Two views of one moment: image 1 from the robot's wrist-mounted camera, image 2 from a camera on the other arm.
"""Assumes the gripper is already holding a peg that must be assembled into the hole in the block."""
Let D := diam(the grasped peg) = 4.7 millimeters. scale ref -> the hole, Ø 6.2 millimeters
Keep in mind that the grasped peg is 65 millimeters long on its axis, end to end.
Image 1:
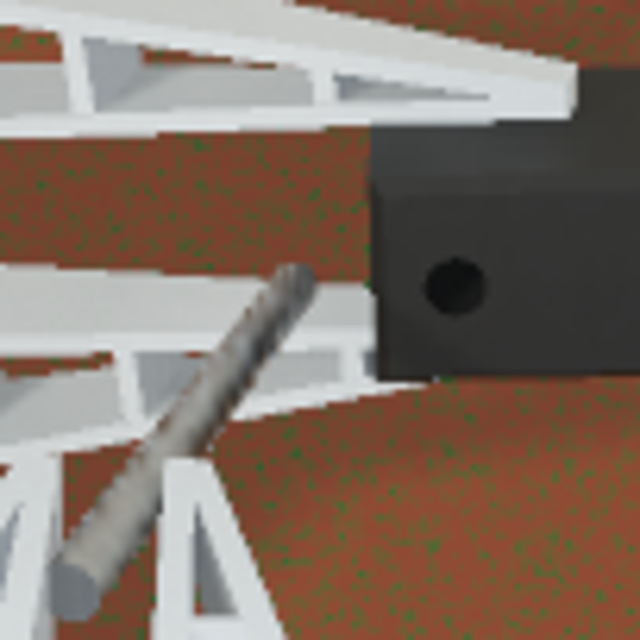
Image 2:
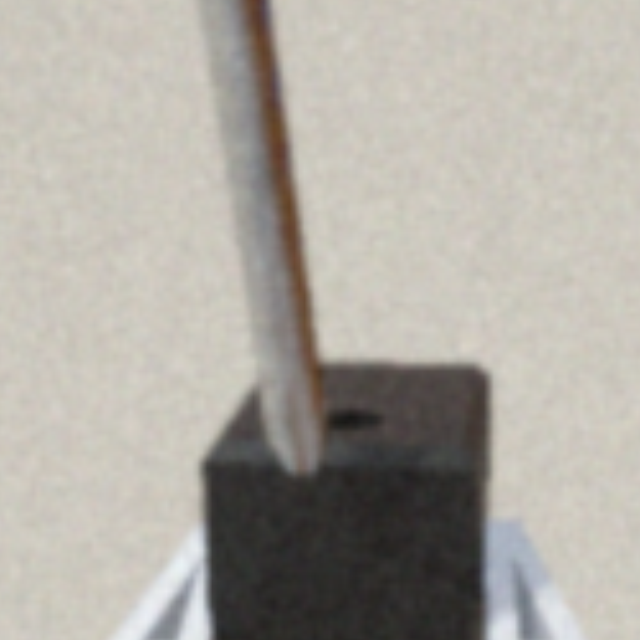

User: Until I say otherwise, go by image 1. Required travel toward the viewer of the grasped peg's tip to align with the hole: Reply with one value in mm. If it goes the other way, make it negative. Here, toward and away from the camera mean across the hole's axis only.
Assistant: -1.0

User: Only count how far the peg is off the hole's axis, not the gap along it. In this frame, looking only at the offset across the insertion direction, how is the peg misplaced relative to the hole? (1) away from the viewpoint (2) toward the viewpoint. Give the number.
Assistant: 2

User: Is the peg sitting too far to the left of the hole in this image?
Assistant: Yes

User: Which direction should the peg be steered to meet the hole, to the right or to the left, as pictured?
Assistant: It should be steered to the right.

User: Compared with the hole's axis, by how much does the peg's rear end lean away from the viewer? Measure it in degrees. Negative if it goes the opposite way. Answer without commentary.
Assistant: -4

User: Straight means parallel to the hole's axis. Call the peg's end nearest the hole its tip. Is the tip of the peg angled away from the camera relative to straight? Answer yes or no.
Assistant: yes
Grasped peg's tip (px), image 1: (301, 275)
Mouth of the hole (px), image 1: (455, 287)
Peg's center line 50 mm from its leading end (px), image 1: (136, 501)
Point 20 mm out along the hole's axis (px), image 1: (460, 384)
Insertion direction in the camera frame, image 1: [0.05, -0.51, 0.86]
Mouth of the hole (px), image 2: (350, 419)
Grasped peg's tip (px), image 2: (303, 466)
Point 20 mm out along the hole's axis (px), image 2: (348, 178)
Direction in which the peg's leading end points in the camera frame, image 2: [0.08, 0.85, 0.51]
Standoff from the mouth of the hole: 0.4 mm
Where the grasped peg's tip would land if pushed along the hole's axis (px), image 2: (303, 471)
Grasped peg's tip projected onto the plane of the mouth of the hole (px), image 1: (302, 274)

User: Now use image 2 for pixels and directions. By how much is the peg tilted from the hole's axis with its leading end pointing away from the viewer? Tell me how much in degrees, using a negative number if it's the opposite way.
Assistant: 11

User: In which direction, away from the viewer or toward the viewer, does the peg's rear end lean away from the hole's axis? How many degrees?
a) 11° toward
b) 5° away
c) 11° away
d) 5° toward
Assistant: a
